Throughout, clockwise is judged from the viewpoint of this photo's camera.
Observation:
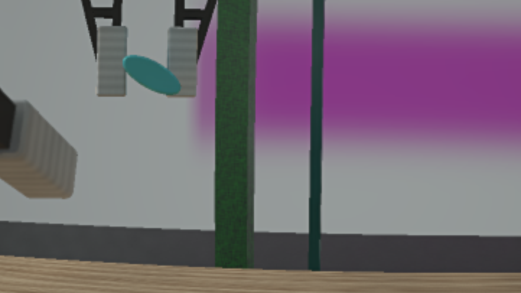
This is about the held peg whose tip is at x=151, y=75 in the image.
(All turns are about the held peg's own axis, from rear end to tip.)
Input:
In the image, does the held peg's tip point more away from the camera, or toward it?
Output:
toward

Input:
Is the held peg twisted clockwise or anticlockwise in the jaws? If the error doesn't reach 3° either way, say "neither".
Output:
clockwise

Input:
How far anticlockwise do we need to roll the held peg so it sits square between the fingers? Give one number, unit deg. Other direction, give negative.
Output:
+28.3
